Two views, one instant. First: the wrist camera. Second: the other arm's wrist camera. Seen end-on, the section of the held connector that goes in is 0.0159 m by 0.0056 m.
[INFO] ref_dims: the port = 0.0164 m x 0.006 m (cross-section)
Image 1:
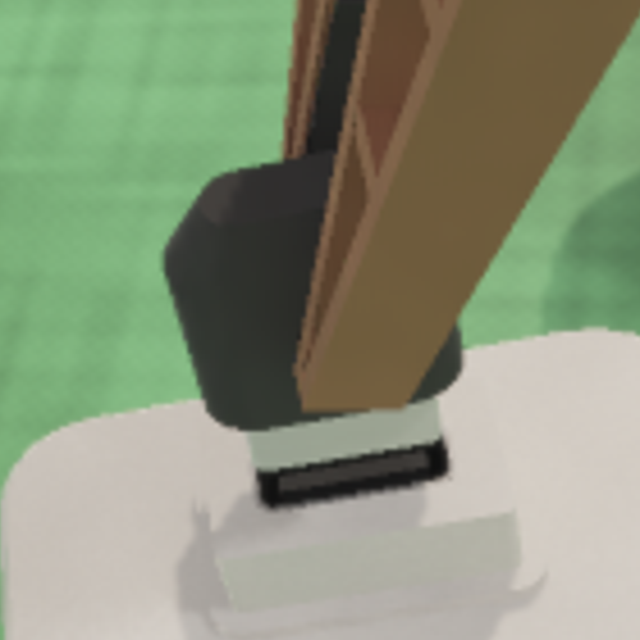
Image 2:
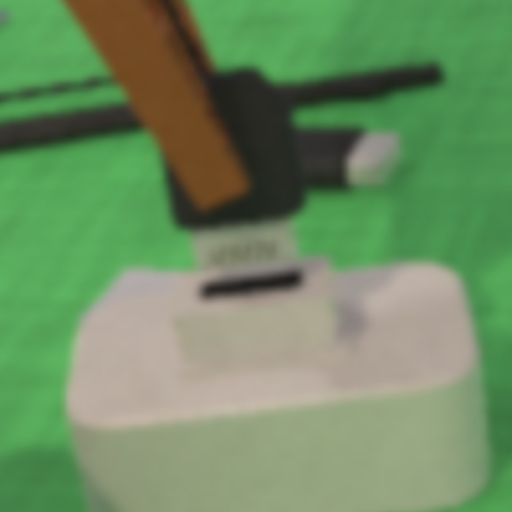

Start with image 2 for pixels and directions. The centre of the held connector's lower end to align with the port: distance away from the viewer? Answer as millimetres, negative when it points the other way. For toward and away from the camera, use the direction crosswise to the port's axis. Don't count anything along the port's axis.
0
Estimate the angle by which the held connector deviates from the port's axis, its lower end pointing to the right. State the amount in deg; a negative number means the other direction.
0
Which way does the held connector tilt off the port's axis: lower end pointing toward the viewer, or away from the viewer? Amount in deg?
0°
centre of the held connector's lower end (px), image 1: [344, 432]
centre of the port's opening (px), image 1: [351, 466]
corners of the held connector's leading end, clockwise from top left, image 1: [247, 423], [433, 390], [445, 441], [254, 474]
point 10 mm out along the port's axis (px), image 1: [335, 396]
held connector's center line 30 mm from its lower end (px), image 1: [290, 194]
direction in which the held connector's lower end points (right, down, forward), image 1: [0.29, 0.65, 0.71]
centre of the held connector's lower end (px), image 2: [246, 257]
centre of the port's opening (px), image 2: [251, 285]
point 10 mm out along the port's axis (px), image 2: [242, 229]
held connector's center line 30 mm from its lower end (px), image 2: [218, 82]
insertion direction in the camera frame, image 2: [0.14, 0.89, 0.44]
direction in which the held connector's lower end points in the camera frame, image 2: [0.14, 0.89, 0.44]
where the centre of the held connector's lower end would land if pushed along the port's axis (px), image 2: [251, 285]
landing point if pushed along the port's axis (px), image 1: [352, 466]
